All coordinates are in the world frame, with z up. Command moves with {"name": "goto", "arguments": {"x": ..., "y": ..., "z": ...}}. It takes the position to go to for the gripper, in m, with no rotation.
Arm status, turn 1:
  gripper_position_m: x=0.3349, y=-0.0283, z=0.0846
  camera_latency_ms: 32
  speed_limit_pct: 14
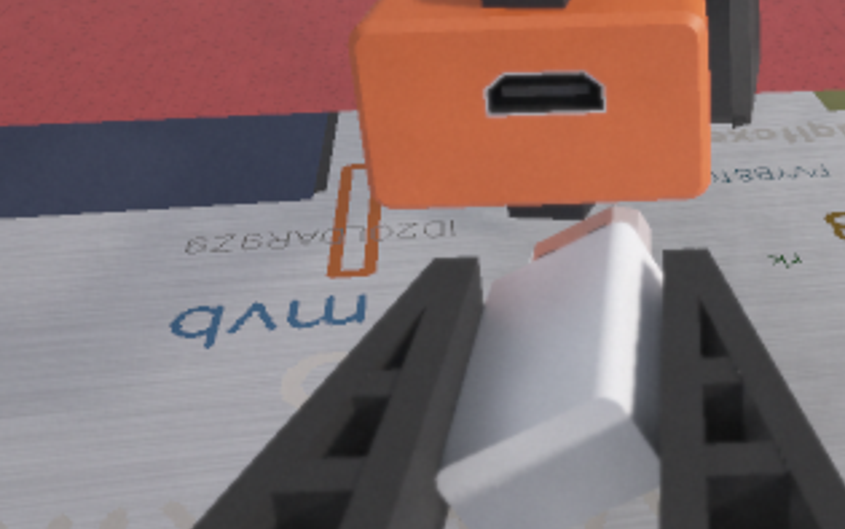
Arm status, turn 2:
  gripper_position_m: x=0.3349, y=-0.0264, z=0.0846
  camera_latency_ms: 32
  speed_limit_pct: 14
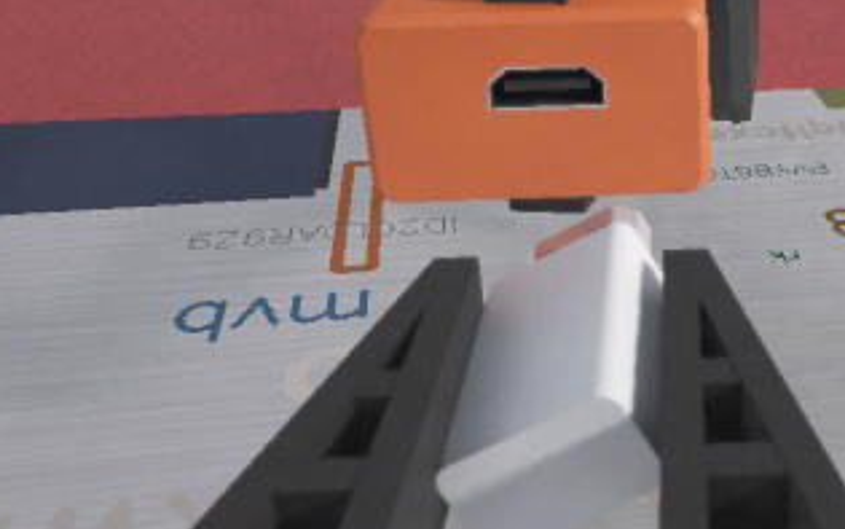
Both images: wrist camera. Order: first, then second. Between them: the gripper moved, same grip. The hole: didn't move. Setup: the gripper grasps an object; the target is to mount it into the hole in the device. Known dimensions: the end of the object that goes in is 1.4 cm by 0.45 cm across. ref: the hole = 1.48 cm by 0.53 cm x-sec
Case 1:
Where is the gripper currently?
x=0.3349, y=-0.0264, z=0.0846

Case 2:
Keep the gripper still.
{"name": "goto", "arguments": {"x": 0.3349, "y": -0.0264, "z": 0.0846}}

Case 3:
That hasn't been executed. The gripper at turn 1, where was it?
x=0.3349, y=-0.0283, z=0.0846
